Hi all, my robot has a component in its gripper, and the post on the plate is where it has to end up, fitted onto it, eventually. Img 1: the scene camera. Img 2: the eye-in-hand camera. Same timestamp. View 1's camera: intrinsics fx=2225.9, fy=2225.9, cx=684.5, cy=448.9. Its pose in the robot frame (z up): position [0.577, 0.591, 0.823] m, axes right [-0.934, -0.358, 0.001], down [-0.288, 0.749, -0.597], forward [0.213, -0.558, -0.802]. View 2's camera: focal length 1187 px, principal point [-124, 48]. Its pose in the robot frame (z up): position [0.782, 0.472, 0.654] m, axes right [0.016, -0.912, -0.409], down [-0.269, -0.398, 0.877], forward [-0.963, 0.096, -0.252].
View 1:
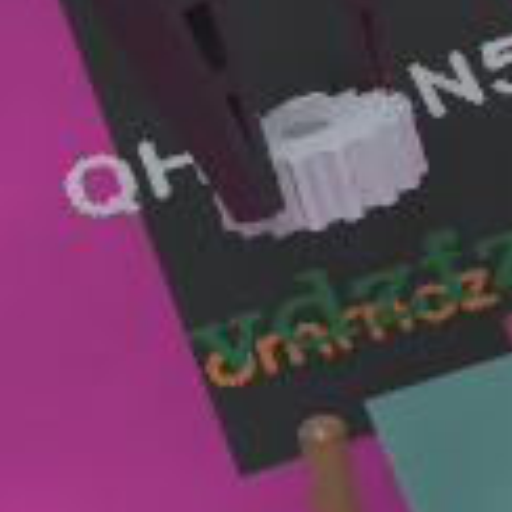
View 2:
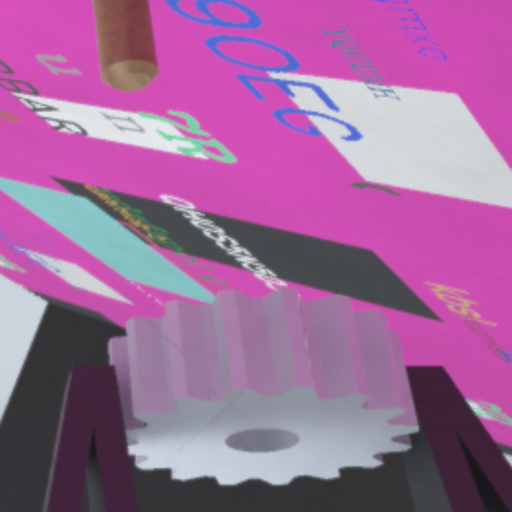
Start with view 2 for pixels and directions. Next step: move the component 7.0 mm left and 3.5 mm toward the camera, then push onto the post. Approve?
No. Swing the component's tail end 7° away from the camera, pivoting on its leading end. Then make that move, and push it straight on.
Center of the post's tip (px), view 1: [320, 422]
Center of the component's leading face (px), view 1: [325, 194]
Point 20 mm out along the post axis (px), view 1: [290, 261]
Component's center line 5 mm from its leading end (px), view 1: [313, 153]
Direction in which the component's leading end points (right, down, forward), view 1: [0.21, 0.87, 0.44]
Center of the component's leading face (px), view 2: [248, 347]
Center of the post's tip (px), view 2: [130, 82]
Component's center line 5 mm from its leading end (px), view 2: [257, 404]
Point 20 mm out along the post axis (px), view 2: [155, 283]
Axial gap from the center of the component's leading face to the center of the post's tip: 25.2 mm
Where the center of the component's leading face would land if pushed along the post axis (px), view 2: [207, 89]
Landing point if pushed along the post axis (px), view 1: [360, 394]
